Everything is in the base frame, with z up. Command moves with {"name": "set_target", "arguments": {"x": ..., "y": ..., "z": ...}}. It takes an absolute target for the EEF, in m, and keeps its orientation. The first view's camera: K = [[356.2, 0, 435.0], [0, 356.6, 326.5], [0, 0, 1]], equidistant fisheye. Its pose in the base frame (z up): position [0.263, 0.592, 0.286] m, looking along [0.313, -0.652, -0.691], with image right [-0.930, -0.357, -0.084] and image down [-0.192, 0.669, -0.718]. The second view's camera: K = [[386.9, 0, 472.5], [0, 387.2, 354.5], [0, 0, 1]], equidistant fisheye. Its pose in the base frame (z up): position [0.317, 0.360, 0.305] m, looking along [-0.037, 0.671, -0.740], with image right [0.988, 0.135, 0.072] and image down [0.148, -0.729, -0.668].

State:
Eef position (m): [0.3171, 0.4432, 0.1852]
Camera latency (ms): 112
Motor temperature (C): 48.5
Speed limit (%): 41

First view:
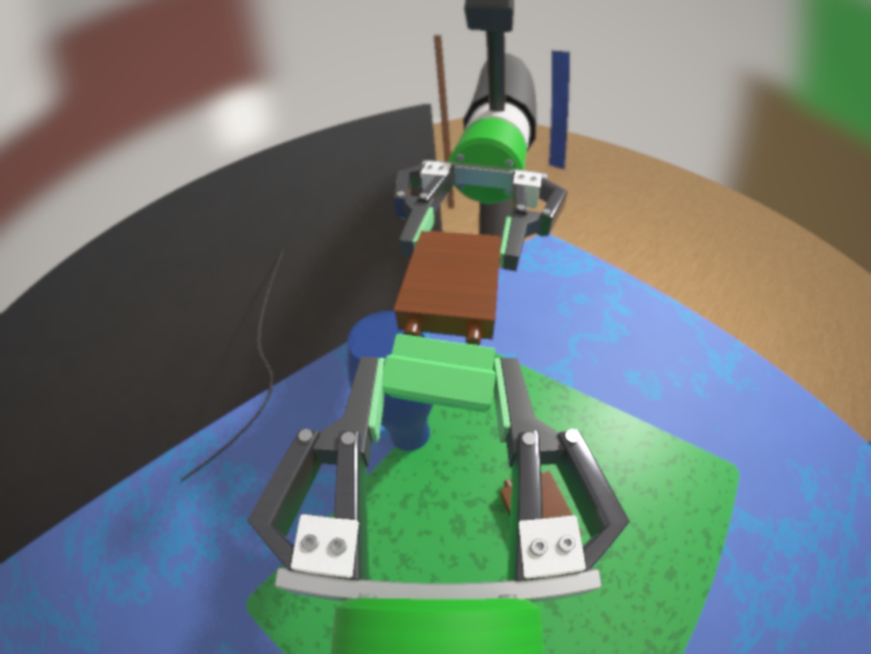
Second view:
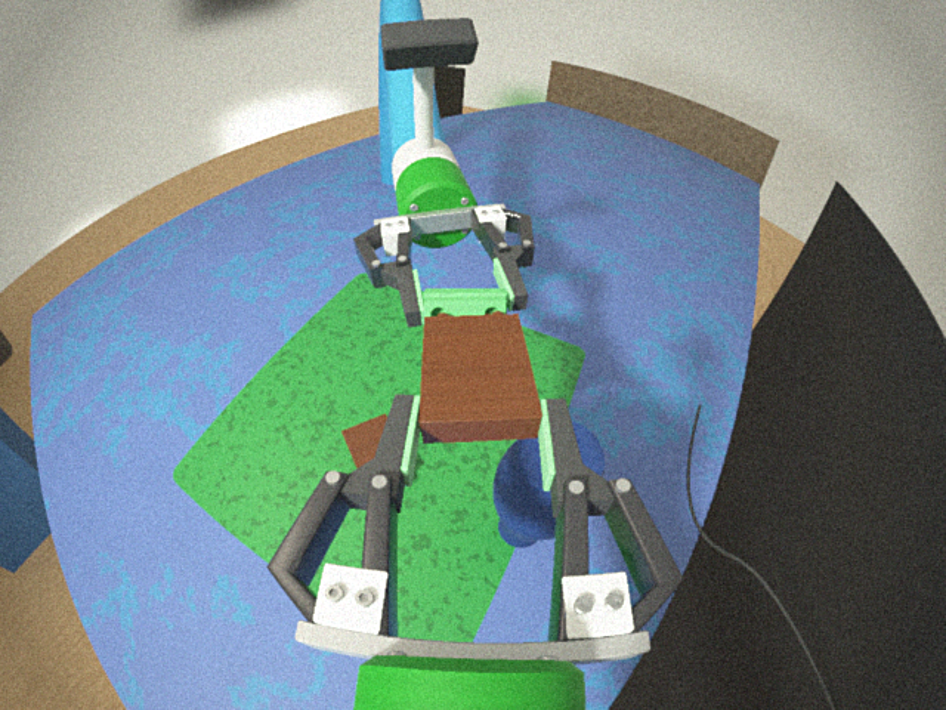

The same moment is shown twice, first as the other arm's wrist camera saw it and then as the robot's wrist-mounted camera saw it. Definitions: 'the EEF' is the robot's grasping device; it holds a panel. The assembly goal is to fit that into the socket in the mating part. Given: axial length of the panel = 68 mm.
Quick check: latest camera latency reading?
112 ms
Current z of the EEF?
0.1852 m
